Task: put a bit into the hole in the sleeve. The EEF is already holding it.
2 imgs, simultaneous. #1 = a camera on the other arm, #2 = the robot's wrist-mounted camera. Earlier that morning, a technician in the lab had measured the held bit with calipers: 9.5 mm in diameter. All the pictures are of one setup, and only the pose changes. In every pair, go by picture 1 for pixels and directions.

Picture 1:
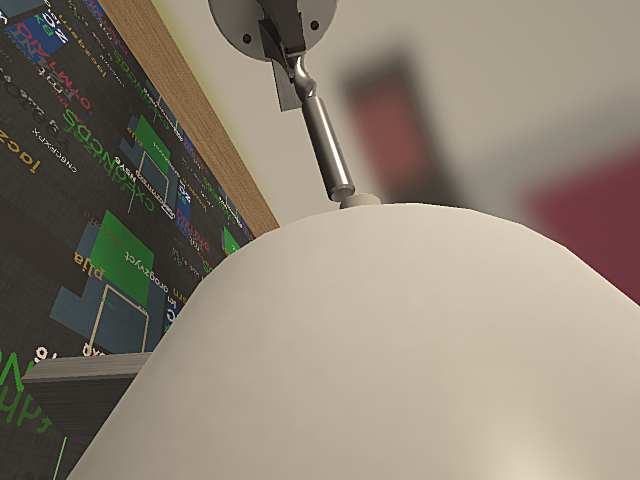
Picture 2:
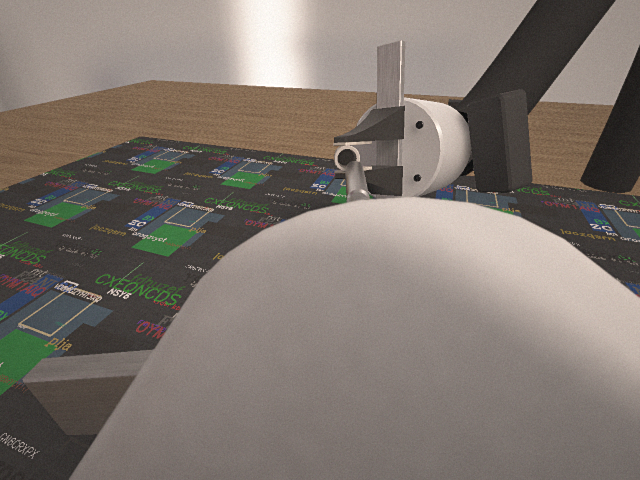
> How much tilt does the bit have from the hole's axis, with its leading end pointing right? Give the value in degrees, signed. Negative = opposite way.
11.6

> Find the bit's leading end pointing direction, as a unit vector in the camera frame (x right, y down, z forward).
[0.21, 0.84, -0.50]

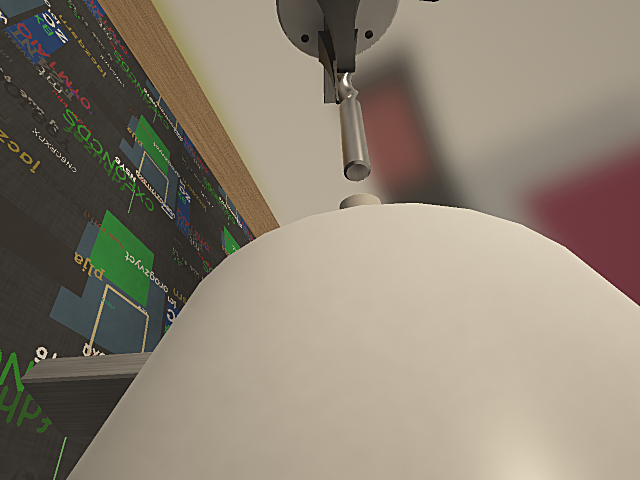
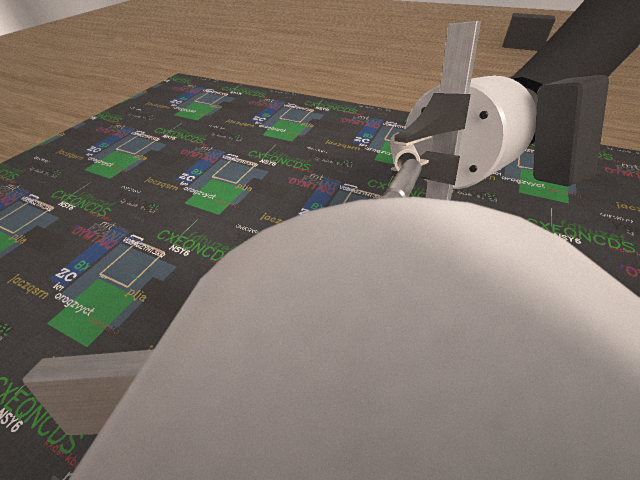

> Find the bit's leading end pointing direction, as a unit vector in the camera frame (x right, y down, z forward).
[-0.02, 0.75, -0.66]

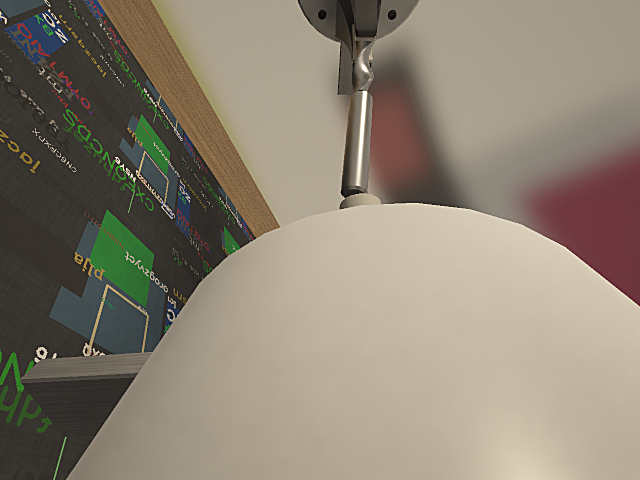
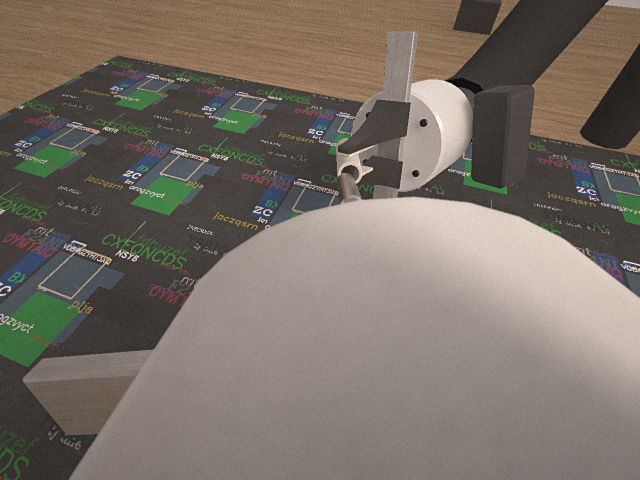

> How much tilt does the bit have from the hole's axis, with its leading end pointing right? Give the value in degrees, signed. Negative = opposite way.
-8.2

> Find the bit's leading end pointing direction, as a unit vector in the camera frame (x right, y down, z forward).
[-0.12, 0.90, -0.41]

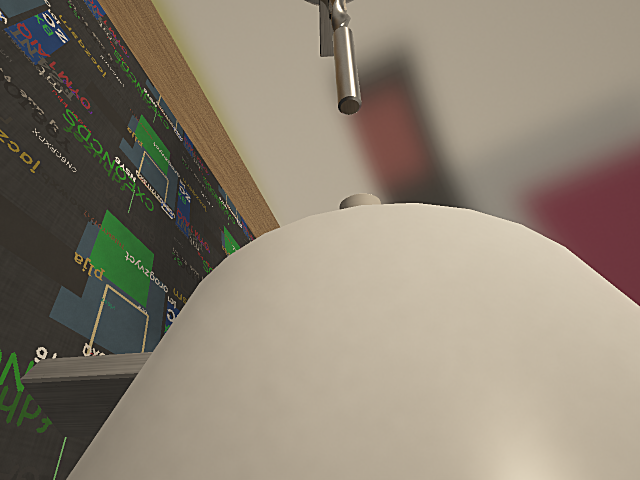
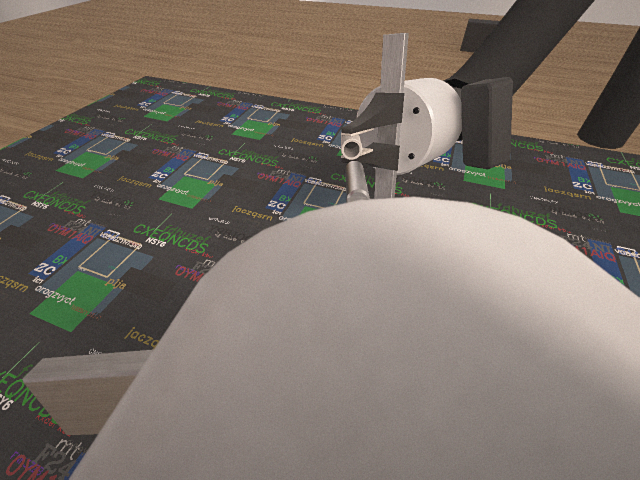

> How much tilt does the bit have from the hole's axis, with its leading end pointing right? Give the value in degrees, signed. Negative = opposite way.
0.0

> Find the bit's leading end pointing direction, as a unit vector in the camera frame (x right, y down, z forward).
[0.02, 0.89, -0.46]

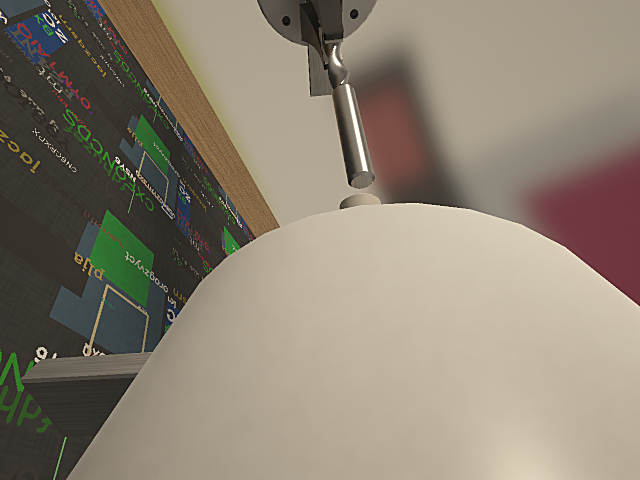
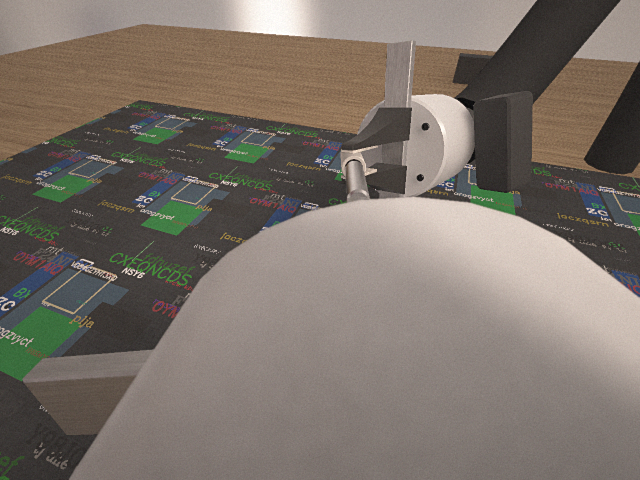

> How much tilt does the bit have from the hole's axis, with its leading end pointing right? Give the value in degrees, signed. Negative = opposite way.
4.5

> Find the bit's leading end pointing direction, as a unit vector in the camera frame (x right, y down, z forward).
[0.09, 0.87, -0.48]

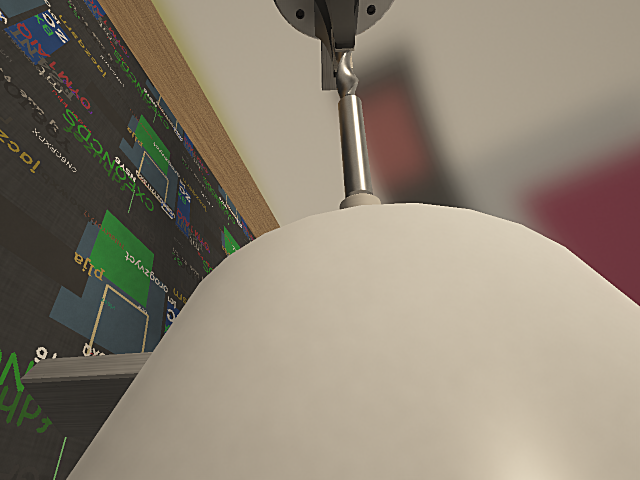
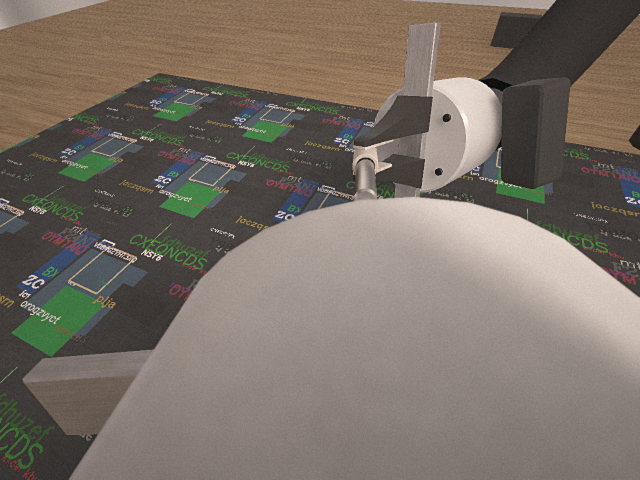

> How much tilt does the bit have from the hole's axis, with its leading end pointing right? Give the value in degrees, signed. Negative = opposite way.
0.0

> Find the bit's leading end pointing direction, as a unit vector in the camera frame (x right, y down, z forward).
[0.02, 0.89, -0.46]
